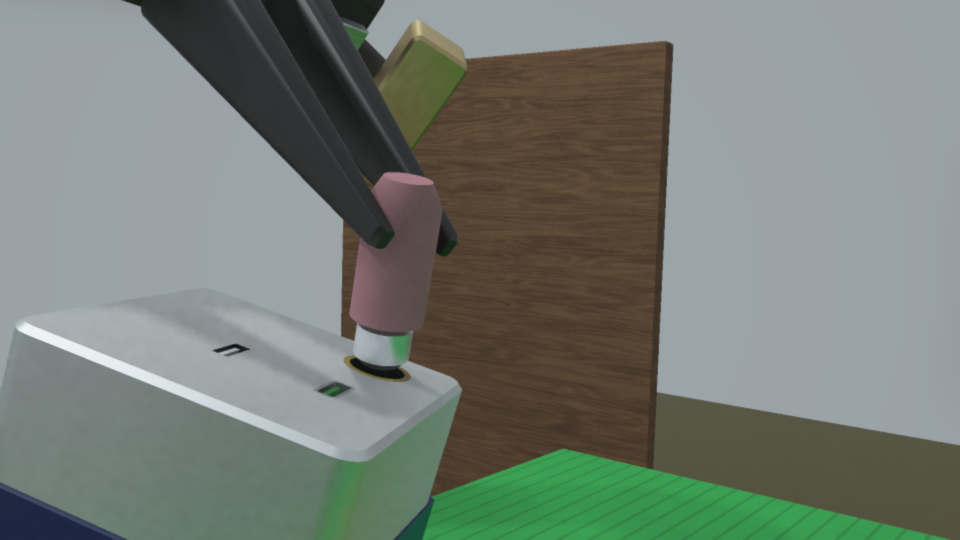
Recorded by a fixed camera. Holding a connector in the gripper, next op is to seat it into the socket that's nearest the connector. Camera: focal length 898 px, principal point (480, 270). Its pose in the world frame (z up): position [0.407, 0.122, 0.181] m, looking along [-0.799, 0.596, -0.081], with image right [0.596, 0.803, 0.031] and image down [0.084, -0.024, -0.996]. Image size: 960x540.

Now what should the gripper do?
Tilt the connector's rear end 7 deg right and 8 deg to the far side, pivoting on its tip. Shift the connector 3.0 mm to the near side. Then push it straight in.
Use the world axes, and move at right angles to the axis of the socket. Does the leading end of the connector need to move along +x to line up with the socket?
yes
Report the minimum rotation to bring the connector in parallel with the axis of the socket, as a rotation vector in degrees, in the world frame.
[-10, -2, 2]
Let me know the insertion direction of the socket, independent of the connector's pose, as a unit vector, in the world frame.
[-0.21, -0.17, -0.96]
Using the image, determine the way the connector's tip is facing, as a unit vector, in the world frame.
[-0.25, 0.00, -0.97]
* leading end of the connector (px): (379, 362)
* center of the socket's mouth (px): (377, 368)
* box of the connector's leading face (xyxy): [360, 354, 399, 370]
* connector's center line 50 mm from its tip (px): (405, 197)
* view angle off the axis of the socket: 74 deg
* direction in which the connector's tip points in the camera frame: [-0.17, 0.94, 0.28]
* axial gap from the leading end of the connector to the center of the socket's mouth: 1.2 mm
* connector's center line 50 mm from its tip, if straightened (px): (427, 198)
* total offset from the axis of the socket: 3.0 mm
